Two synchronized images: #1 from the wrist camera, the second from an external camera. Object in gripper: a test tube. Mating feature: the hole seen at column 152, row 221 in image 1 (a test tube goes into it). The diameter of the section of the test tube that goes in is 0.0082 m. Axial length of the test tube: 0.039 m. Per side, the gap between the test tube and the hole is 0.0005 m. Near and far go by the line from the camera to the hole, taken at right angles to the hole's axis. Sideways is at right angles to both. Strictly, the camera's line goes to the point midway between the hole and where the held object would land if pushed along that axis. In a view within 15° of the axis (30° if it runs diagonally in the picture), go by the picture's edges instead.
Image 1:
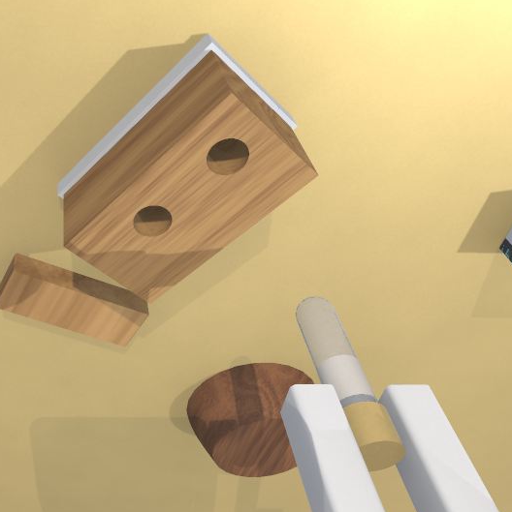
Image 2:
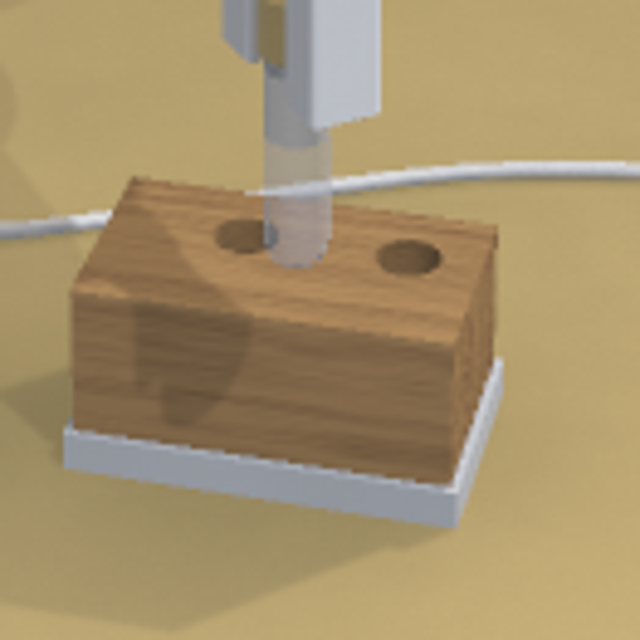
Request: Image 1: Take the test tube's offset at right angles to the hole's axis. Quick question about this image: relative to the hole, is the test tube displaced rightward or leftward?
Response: It's displaced rightward.
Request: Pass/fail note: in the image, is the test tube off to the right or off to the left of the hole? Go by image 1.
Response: Off to the right
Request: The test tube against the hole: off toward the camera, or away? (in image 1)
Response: away
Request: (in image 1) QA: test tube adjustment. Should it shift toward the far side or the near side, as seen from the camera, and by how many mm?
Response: Near side, 21.9 mm
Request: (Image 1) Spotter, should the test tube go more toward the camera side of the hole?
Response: Yes
